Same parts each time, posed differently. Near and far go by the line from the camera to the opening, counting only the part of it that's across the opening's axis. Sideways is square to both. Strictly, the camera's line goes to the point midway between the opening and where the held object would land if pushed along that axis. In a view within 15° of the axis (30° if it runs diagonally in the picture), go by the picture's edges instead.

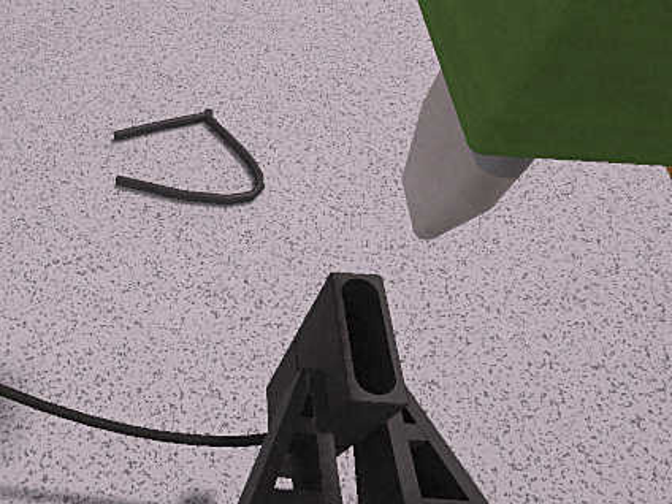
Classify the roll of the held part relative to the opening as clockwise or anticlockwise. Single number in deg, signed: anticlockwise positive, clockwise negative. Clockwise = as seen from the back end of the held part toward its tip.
-2
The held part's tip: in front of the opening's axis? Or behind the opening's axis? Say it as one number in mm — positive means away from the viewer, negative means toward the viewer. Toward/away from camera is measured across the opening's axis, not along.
7.6

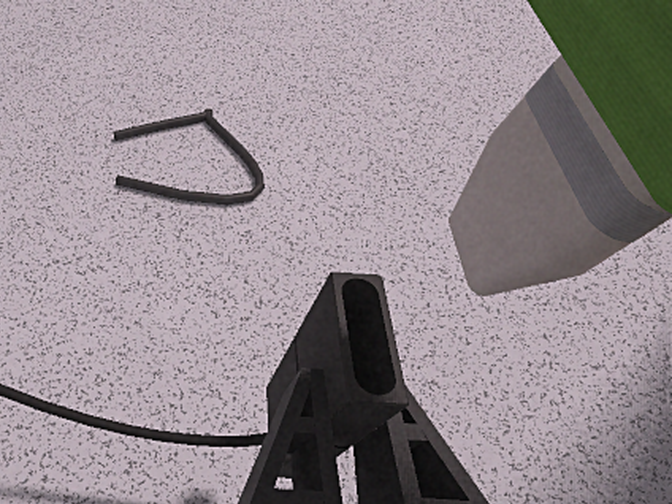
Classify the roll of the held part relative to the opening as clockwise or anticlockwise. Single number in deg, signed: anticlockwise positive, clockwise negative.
-2
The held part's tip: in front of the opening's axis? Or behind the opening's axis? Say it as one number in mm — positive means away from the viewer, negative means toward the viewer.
-0.1

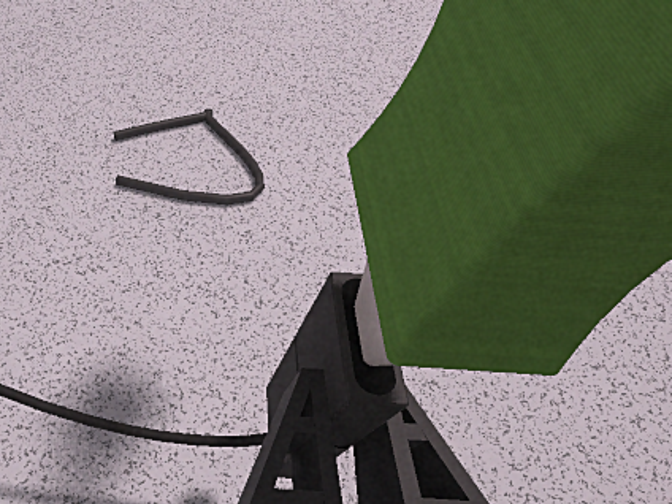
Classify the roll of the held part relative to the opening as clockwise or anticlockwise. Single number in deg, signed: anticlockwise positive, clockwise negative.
0
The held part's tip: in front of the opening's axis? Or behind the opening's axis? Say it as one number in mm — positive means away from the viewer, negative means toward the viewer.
0.0

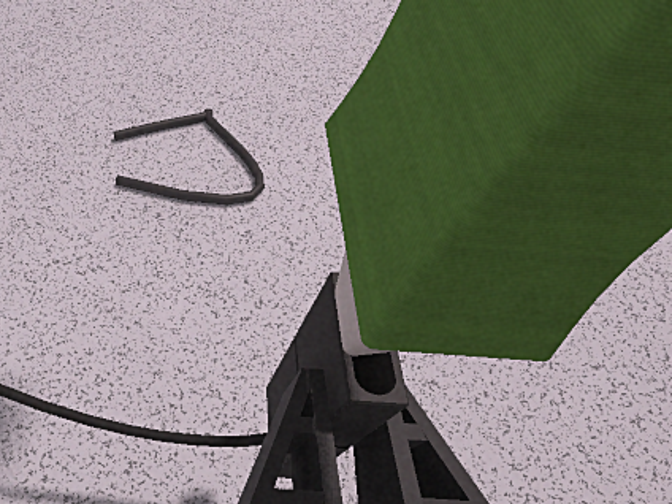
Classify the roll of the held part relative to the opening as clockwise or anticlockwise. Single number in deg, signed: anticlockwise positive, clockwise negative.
0
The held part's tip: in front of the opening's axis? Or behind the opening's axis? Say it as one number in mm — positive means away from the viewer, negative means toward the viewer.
-4.3

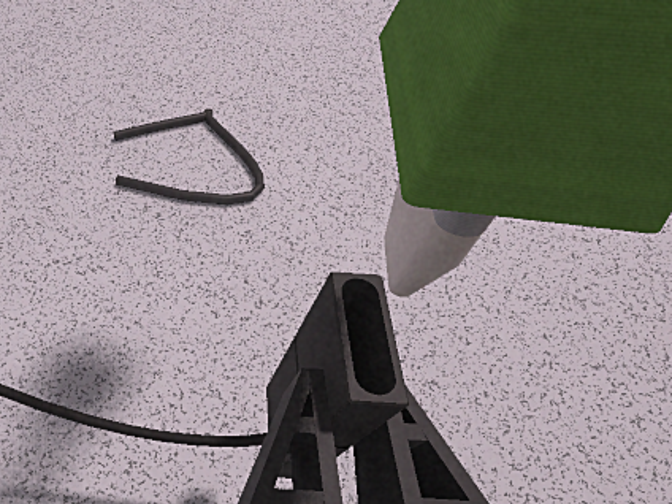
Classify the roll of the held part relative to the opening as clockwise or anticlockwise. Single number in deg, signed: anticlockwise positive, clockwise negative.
-9

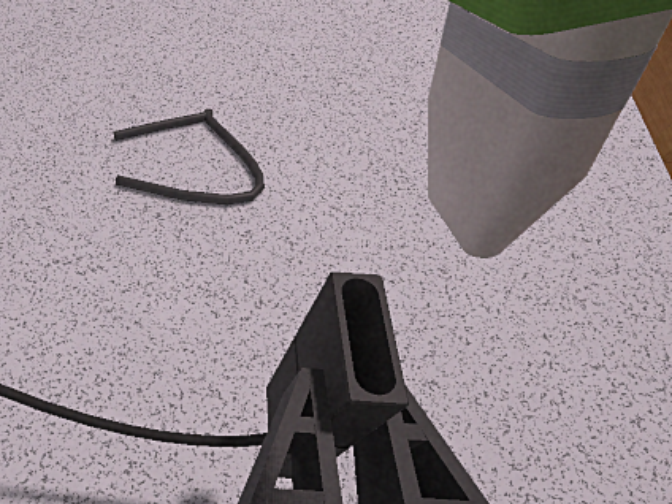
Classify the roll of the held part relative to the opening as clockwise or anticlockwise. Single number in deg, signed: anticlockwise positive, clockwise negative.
1
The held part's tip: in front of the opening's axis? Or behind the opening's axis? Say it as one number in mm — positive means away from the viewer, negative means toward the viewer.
-8.2

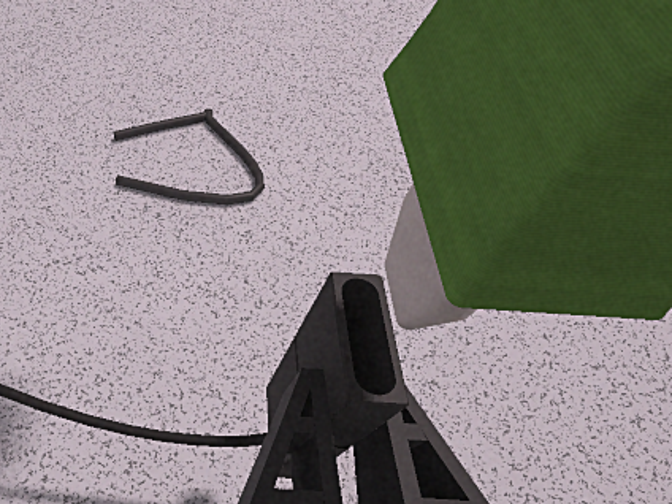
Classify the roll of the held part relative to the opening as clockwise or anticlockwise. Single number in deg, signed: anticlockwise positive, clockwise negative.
0
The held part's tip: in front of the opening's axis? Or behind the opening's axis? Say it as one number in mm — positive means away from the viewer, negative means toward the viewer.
0.0
